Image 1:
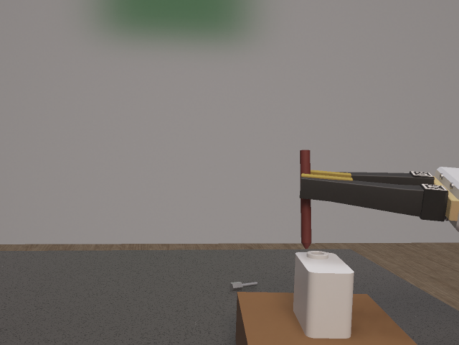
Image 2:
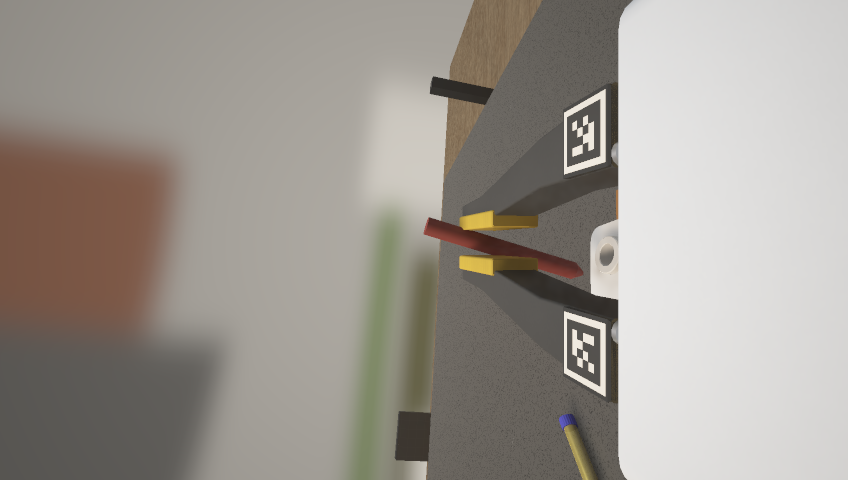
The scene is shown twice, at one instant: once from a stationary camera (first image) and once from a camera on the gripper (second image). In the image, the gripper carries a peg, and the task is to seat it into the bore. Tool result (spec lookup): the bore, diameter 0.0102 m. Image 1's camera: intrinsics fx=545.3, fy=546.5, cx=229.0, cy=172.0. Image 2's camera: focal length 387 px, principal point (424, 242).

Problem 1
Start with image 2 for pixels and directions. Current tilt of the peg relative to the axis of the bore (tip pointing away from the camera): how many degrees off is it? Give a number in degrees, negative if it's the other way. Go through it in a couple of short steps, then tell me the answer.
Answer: Tip at (582, 273)
50 mm back along its center line: (485, 243)
If it were straight, that would be at (483, 260)
The difference has a component of 2.2 px away from the camera
At about 0.7 px/mm, that's 2.2 / 0.7 = 3.1 mm
Its rear end leans asin(3.1 / 50) = 4° that way, so its tip points toward the camera
So: -4

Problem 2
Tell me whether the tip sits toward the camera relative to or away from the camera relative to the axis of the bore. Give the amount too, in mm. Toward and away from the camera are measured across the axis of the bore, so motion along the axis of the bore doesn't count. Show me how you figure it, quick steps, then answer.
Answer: Image 2: tip at (582, 273), bore at (606, 254)
Image 1: tip at (306, 248), bore at (317, 253)
Let g be the gap along the axis, d the offset away from image 2's camera, and s the offset downward in image 2
s ≈ 10.4 mm
In image 2 it looks 9.0 mm out along the axis: 0.82 g + 0.57 d - 0.02 s = 9.0
In image 1 it looks -9.0 mm across the axis (right is positive): -1.0 d - 0.01 s = -9.0
Solving: g = 5.0 mm, d = 8.9 mm
So: Away, 8.9 mm

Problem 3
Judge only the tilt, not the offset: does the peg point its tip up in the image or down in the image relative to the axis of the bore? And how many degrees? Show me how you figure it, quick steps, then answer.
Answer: Tip at (582, 273)
50 mm back along its center line: (485, 243)
If it were straight, that would be at (483, 260)
The difference has a component of 17.1 px up in the image
At about 2.16 px/mm, that's 17.1 / 2.16 = 7.9 mm
Its rear end leans asin(7.9 / 50) = 9° that way, so its tip points down in the image
So: Down, 9°
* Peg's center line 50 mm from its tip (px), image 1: (305, 186)
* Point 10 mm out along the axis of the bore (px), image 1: (318, 240)
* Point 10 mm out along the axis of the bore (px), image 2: (586, 251)
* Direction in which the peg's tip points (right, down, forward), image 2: [0.95, 0.29, 0.11]
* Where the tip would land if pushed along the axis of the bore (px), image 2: (591, 274)
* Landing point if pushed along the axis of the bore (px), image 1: (306, 255)

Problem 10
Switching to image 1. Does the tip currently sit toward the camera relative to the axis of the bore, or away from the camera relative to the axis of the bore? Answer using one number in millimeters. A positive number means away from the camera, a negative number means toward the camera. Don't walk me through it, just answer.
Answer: -10.2
